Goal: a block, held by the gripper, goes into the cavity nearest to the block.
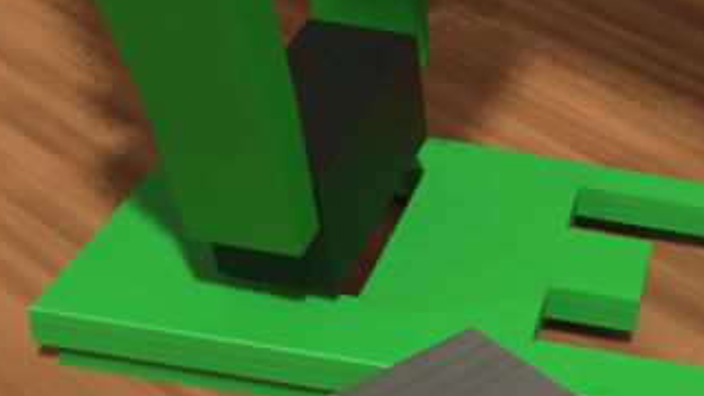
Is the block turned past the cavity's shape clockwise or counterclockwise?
clockwise
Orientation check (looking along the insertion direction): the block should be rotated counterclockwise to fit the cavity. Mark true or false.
True
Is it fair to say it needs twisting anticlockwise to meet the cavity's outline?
Yes
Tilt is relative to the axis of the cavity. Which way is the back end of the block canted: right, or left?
It's canted left.
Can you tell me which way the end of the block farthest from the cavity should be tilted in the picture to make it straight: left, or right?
Right
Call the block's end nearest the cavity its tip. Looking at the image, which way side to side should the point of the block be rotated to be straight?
Left
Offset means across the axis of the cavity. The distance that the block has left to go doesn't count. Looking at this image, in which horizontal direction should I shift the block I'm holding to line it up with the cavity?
To the right.
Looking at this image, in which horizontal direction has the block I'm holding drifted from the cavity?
To the left.
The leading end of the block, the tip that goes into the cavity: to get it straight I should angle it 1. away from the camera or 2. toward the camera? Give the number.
2
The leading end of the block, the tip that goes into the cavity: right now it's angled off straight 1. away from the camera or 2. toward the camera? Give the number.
1
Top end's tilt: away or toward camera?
toward
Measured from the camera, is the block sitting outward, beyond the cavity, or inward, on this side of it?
Inward
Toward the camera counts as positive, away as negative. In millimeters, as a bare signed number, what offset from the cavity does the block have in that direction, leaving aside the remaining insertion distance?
6.1
